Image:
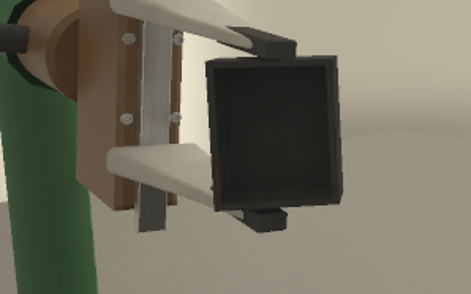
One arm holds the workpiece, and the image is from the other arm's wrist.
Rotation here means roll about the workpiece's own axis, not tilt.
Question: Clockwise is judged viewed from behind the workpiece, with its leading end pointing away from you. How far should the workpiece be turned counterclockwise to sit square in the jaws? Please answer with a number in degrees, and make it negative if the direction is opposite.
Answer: 6
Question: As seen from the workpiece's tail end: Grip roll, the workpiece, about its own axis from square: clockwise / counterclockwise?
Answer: Clockwise
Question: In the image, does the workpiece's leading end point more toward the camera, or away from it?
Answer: Toward
